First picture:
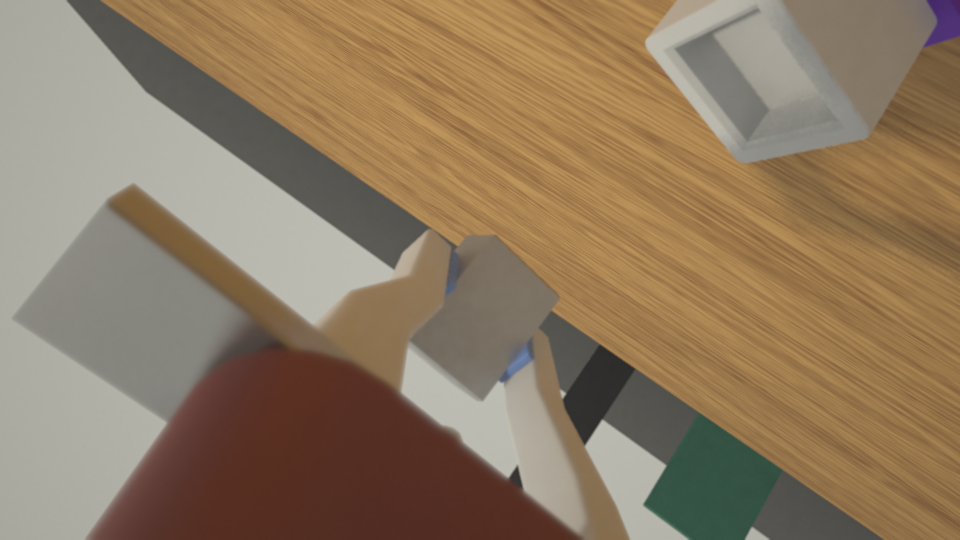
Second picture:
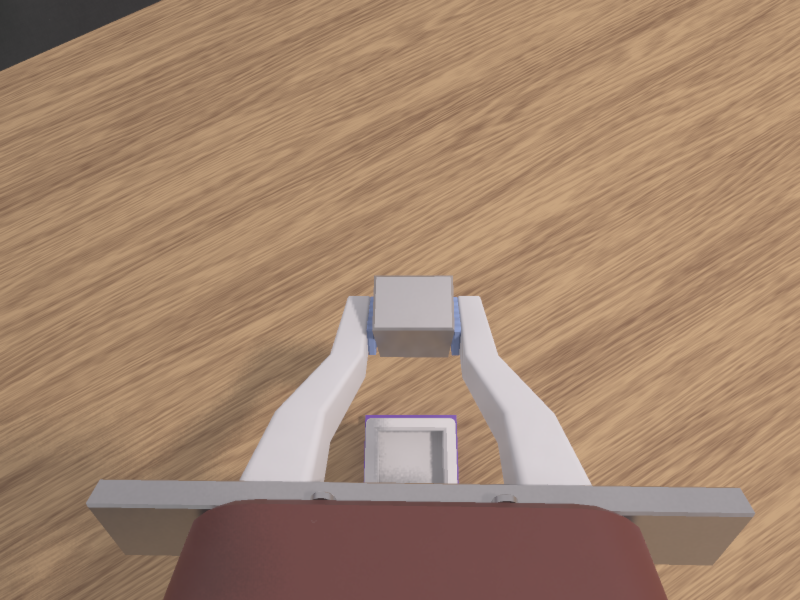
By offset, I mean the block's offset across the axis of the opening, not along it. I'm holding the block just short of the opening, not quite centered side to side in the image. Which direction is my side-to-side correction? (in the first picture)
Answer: Rightward.
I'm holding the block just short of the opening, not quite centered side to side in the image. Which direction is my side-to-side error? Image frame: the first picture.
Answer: Leftward.
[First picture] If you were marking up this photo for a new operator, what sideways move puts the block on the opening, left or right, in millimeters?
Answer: Right, 18.8 mm
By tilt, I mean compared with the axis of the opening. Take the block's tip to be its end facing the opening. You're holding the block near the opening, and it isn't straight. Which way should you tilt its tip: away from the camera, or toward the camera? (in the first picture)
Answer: away
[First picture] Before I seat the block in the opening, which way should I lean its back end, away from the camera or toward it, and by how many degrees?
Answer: Toward the camera, by 3 degrees.
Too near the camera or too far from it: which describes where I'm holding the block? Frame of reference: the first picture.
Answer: Too far from it.
